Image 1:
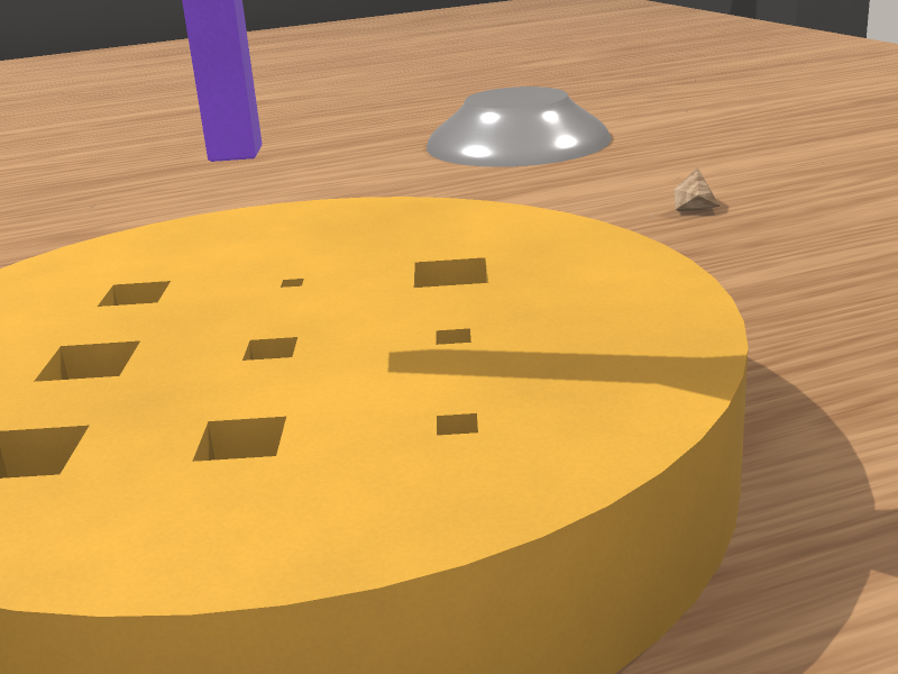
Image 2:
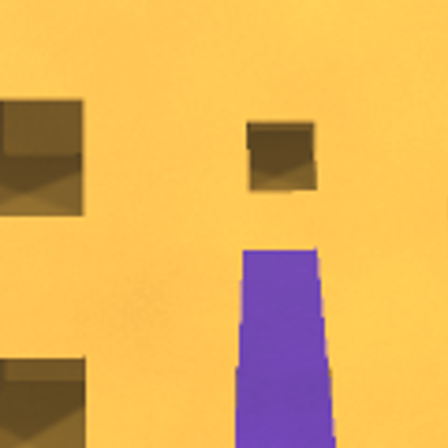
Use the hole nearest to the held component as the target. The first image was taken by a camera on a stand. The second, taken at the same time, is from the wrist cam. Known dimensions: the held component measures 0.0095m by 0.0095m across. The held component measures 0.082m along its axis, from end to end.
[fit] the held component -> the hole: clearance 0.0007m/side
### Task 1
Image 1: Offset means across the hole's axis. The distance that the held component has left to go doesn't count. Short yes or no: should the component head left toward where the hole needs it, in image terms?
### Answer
No

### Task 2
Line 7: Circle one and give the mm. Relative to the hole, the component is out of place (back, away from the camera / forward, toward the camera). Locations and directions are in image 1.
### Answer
Forward, toward the camera, 3 mm

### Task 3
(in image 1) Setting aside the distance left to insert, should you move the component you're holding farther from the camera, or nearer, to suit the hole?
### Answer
Farther

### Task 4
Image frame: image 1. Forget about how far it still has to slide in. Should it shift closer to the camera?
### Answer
No
